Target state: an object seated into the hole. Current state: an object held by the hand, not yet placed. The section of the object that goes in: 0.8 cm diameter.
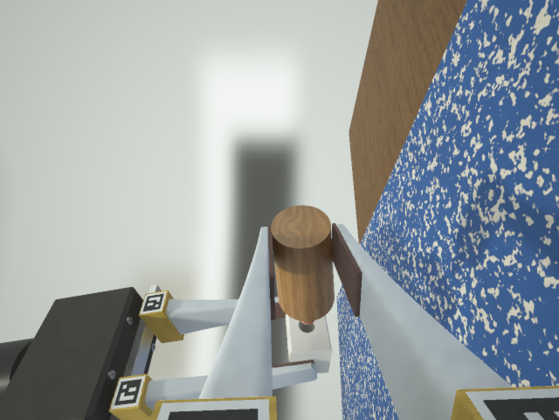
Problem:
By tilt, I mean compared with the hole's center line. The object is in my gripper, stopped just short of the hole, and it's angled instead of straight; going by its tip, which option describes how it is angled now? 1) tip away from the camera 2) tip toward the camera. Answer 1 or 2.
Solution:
1

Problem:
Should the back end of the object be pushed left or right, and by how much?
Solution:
Right, 4°

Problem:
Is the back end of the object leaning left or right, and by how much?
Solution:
Left, 4°

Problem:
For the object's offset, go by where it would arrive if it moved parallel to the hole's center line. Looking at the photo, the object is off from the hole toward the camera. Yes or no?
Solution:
Yes

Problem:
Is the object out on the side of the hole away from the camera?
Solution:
No
